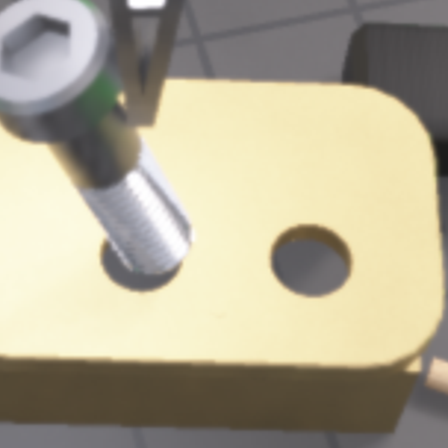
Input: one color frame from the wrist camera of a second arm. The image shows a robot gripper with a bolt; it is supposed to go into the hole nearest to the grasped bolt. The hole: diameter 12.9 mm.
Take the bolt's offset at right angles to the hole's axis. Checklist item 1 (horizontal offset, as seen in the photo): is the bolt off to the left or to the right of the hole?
Right

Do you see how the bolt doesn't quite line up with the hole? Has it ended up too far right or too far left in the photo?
It's ended up too far right.

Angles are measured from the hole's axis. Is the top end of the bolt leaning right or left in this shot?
Left.
